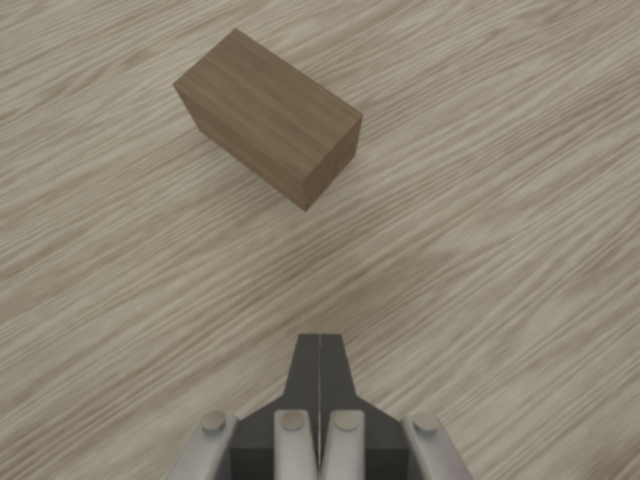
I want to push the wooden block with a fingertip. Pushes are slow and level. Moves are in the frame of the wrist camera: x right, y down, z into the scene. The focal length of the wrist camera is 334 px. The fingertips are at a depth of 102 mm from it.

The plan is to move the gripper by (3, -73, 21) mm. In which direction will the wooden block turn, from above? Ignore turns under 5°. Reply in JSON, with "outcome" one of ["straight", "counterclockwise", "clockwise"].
{"outcome": "counterclockwise"}
